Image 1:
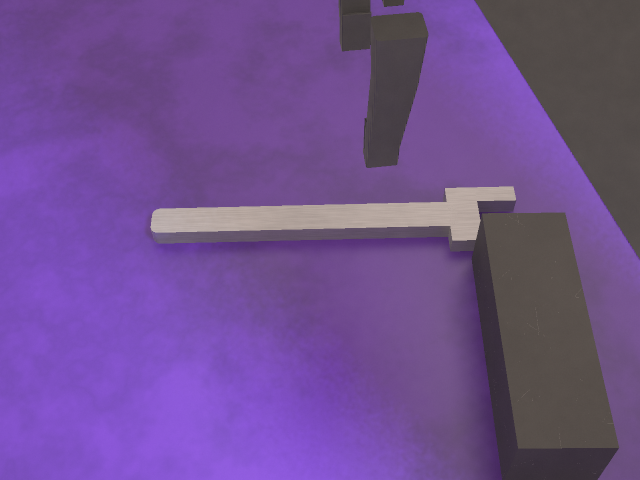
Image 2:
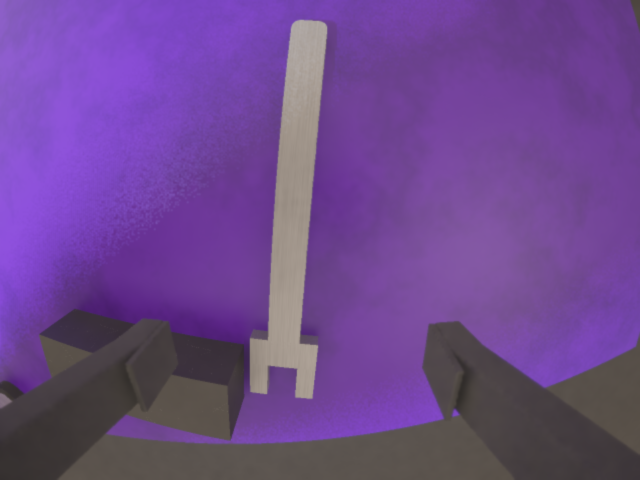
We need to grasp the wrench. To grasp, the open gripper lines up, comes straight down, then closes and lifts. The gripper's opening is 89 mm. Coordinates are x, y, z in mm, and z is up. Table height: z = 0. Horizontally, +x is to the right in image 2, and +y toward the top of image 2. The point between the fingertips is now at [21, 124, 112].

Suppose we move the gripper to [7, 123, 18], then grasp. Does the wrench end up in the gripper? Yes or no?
No

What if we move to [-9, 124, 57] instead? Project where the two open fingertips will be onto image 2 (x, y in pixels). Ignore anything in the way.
[165, 284] and [334, 287]

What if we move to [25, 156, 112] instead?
[170, 258] and [448, 257]
